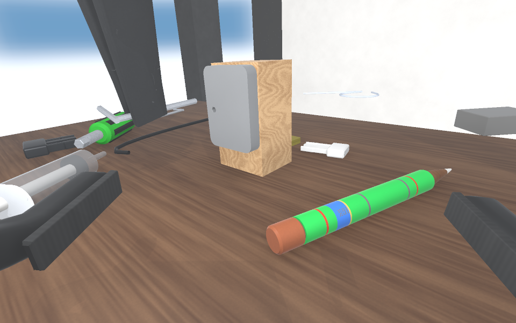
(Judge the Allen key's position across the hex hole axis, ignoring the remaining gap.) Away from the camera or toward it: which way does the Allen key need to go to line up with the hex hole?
toward
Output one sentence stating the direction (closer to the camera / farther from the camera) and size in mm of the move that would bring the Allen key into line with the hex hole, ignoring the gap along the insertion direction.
Move it 4.0 mm closer to the camera.
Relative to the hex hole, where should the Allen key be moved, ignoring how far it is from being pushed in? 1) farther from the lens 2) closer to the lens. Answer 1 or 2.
2
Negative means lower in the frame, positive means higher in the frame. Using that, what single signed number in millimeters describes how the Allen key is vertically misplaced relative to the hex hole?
+8.7 mm
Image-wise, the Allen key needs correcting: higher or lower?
Lower
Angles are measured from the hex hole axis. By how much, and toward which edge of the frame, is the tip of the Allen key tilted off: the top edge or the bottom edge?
2° toward the top edge
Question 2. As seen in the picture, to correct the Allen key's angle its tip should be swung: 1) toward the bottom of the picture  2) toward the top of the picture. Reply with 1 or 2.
1
